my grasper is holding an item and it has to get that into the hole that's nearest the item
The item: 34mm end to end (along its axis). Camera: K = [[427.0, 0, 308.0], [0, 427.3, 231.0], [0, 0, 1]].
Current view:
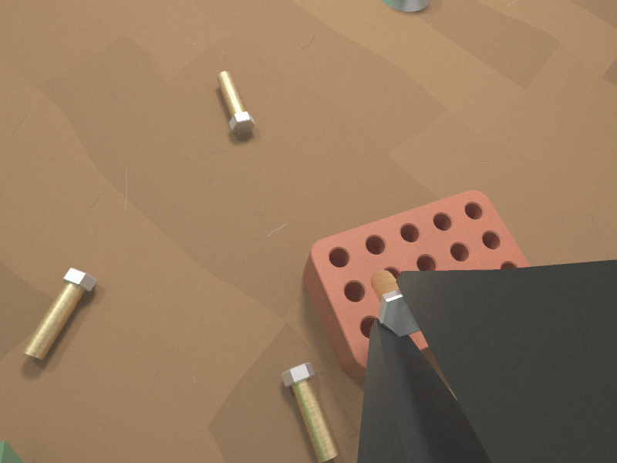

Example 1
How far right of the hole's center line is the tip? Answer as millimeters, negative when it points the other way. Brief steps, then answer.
Tip at (382, 281), hole at (354, 291)
Gap along the axis ≈ 23.8 mm
Pushed straight in, it lands at (364, 300)
Its miss has a component of 8.8 px right
Scale that way ≈ 2.54 px/mm
Offset = 8.8 / 2.54 = 3.5 mm
So: 3.5
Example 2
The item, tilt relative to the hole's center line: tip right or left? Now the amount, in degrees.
right, 7 deg
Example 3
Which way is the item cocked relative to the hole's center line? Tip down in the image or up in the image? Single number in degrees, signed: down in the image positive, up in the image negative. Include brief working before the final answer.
Tip at (382, 281)
30 mm back along its center line: (400, 310)
If it were straight, that would be at (414, 246)
The difference has a component of 58.2 px down in the image
At about 3.6 px/mm, that's 58.2 / 3.6 = 16.2 mm
Its top leans asin(16.2 / 30) = 33° that way, so its tip points up in the image
So: -33
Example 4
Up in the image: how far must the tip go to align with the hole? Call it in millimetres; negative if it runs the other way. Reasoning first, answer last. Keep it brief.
Tip at (382, 281), hole at (354, 291)
Gap along the axis ≈ 23.8 mm
Pushed straight in, it lands at (364, 300)
Its miss has a component of 8.8 px down in the image
Scale that way ≈ 2.53 px/mm
Offset = 8.8 / 2.53 = 3.5 mm
So: 3.5
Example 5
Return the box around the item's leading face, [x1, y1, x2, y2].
[370, 269, 394, 292]
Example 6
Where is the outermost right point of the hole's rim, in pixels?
(365, 291)
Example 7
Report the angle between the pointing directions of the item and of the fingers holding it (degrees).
0 deg
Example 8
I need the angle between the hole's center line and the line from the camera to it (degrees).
22 deg
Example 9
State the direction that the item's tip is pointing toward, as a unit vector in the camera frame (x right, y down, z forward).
[0.01, -0.14, 0.99]
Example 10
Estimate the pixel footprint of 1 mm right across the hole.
2.5
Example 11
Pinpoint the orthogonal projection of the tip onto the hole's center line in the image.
(371, 271)
